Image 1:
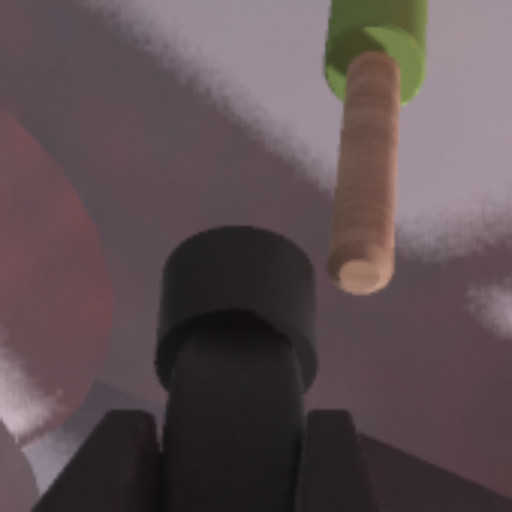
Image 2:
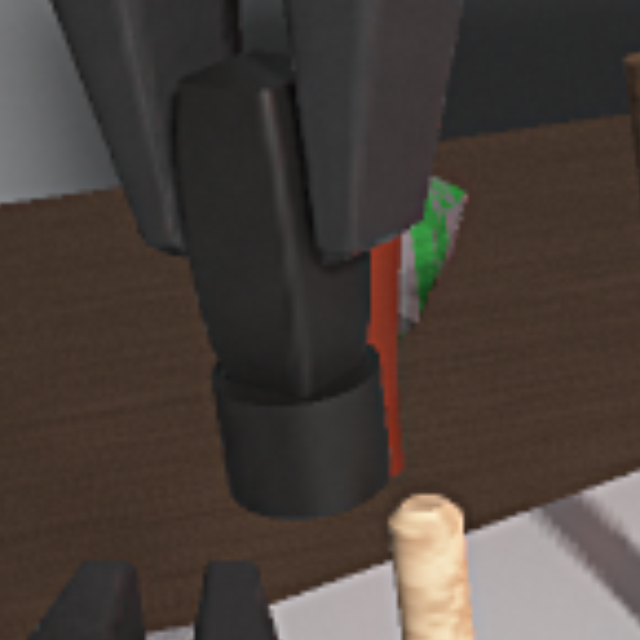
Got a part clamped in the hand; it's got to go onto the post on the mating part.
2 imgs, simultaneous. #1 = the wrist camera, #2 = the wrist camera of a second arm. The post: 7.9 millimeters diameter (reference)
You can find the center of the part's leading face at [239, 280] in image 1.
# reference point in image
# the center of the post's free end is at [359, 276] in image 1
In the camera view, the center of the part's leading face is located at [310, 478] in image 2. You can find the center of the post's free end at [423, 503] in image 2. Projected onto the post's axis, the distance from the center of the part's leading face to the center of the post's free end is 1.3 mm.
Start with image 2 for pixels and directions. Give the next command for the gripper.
Tilt the part's rear end 8 degrees away from the viewer, pivoting on its leading end. Shift the part 11.7 mm to the right and 7.6 mm toward the viewer. Then slide it straight on.
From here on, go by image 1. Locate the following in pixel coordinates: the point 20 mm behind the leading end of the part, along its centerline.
[234, 410]
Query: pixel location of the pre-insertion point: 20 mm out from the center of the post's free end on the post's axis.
[350, 390]
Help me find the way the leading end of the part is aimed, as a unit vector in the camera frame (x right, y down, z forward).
[-0.07, -0.71, 0.70]
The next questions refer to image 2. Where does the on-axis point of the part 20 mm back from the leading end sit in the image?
[287, 311]
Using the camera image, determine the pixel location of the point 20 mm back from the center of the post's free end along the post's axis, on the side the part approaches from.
[403, 321]
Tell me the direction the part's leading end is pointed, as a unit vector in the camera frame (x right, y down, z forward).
[0.09, 0.87, 0.48]
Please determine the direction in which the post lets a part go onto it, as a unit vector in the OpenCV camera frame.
[0.10, 0.93, 0.36]
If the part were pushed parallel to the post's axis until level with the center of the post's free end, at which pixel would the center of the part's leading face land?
[311, 489]
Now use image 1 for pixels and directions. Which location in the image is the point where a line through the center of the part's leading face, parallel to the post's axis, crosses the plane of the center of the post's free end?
[241, 273]
